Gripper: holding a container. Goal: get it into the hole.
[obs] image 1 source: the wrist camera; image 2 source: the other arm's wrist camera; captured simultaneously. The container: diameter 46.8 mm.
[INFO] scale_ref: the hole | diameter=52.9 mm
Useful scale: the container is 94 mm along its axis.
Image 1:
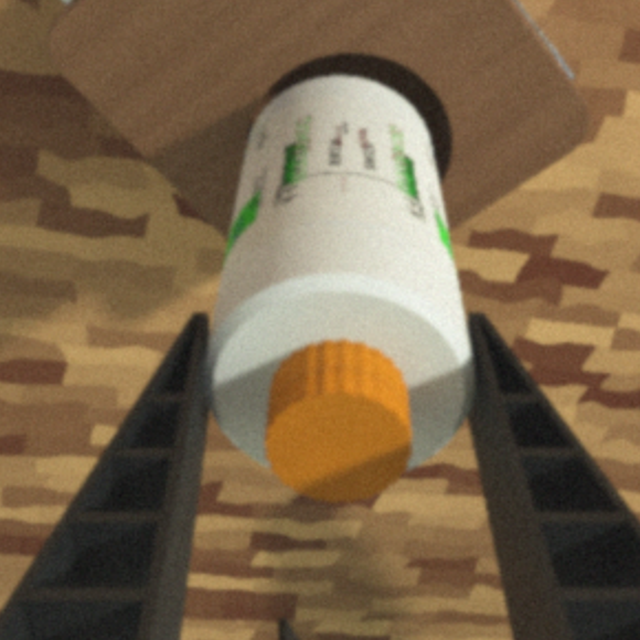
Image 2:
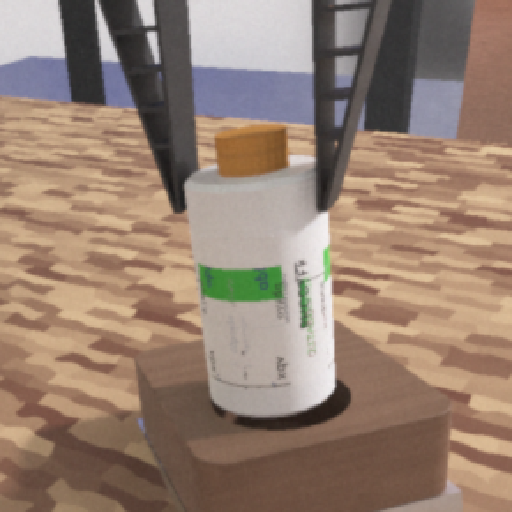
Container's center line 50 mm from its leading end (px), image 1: (338, 277)
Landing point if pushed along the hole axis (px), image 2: (272, 397)
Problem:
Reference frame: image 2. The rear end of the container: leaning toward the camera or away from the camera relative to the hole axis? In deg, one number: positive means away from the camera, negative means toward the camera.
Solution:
0
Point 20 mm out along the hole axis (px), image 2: (278, 348)
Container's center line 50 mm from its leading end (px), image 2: (261, 263)
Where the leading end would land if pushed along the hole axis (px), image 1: (338, 151)
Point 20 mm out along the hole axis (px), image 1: (353, 187)
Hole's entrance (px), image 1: (349, 148)
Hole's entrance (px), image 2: (280, 397)
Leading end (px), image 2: (272, 390)
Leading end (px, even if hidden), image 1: (339, 156)
